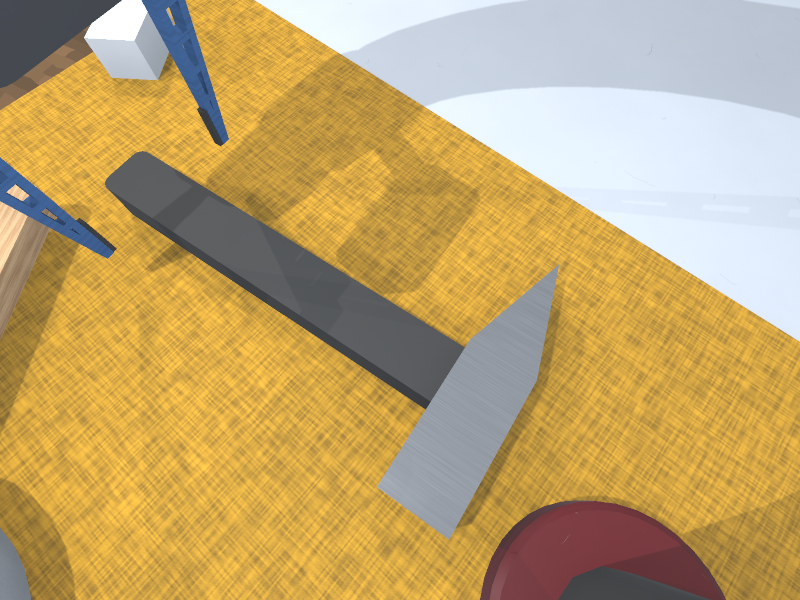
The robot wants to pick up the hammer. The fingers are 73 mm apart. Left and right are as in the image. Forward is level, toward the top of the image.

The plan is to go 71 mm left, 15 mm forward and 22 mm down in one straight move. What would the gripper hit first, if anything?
The pan
